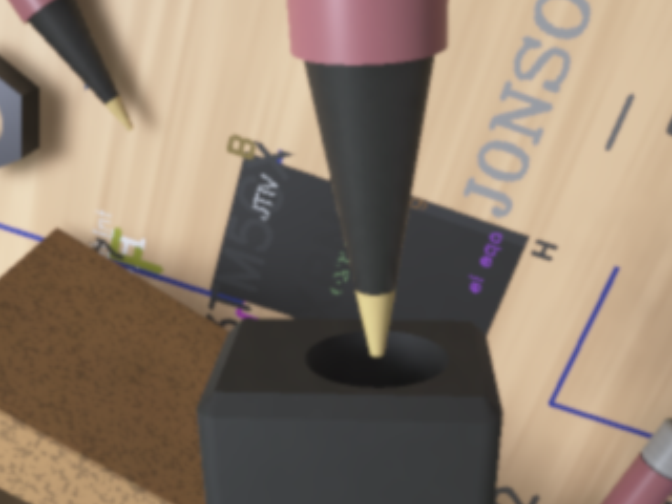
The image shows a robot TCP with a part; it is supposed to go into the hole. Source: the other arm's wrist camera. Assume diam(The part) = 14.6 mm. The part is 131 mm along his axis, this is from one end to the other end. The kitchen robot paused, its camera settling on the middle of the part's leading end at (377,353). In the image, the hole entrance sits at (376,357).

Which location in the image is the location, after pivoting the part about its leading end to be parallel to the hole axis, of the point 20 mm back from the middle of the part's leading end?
(380,169)

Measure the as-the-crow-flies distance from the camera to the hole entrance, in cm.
11.5 cm

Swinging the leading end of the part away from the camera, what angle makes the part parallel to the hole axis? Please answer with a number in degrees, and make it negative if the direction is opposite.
-4.1

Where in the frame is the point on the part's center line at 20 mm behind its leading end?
(372,173)

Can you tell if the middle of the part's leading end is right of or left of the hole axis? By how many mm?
0.1 mm right

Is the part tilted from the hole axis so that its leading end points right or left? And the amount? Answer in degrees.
2.2° right

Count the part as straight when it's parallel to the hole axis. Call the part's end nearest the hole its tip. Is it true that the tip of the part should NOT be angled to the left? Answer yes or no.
no

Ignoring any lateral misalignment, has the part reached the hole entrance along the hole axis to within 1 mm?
no

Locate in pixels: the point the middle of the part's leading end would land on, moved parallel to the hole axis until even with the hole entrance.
(376,390)

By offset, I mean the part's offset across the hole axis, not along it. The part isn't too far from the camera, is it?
No, it isn't.

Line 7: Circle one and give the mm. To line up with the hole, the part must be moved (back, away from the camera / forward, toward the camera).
Back, away from the camera, 9.4 mm

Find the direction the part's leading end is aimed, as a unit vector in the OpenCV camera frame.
[0.04, 0.82, 0.57]

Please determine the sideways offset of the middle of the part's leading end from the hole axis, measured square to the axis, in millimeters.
9.4
